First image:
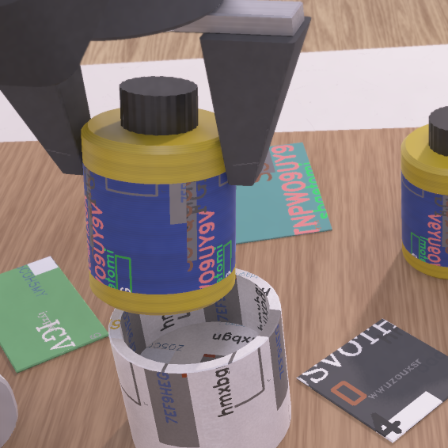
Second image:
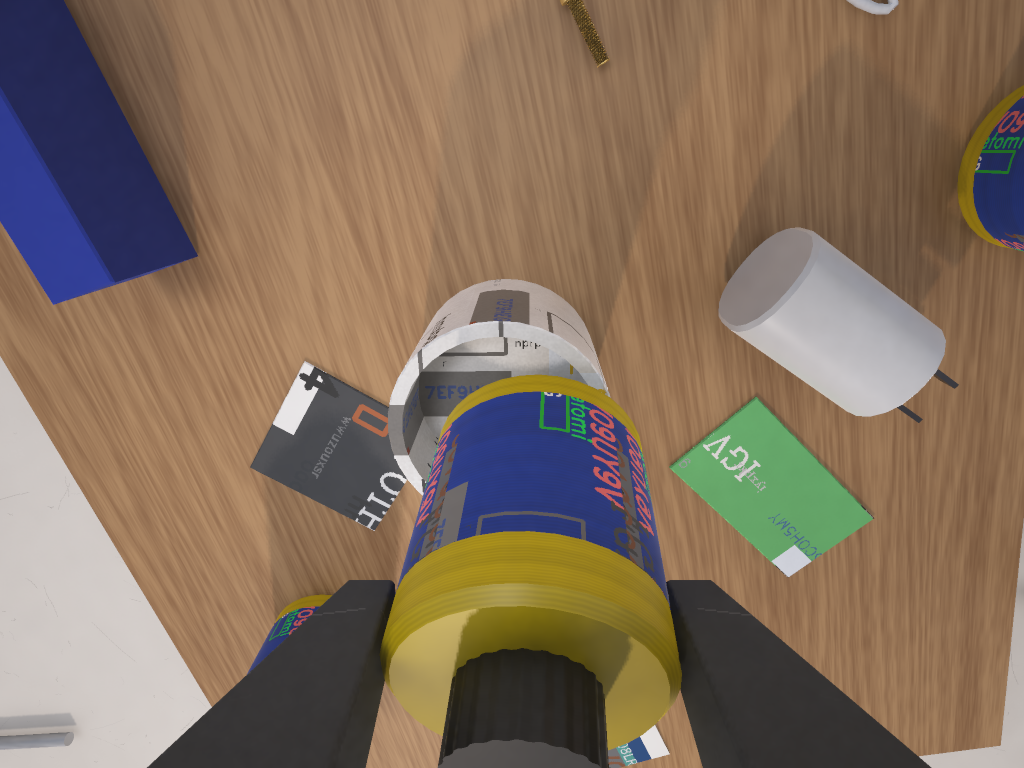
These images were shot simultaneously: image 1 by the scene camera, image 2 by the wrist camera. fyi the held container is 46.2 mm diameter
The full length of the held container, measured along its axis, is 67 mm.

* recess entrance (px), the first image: [195, 314]
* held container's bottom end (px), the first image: [163, 285]
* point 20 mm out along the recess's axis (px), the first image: [187, 266]
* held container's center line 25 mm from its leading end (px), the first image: [162, 214]
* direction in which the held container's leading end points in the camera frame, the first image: [-0.07, 0.92, 0.39]
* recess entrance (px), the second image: [500, 431]
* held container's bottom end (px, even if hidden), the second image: [539, 454]
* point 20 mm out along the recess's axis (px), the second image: [496, 473]
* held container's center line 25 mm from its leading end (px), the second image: [535, 538]
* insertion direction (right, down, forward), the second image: [0.03, -0.37, 0.93]
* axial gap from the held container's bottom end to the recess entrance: 11.2 mm
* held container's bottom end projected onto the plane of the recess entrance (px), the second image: [538, 432]
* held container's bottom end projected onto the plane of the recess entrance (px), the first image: [168, 311]
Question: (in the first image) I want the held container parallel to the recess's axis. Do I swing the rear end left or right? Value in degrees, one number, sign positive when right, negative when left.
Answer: -8
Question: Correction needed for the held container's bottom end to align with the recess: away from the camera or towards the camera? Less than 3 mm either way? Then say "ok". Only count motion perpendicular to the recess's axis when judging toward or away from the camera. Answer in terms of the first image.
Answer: towards
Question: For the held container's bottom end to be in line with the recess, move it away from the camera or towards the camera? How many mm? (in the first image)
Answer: 4.3 mm towards
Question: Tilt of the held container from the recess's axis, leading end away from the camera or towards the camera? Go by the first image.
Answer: towards
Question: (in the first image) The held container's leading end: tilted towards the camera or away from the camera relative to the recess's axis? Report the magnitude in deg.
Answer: 9° towards
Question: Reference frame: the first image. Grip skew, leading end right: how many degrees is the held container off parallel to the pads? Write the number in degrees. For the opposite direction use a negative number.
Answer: -4
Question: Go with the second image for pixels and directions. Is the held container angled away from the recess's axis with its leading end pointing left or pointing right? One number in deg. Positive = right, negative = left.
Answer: 2
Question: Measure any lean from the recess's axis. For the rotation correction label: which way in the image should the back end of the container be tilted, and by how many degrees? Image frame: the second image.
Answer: Right, 2°
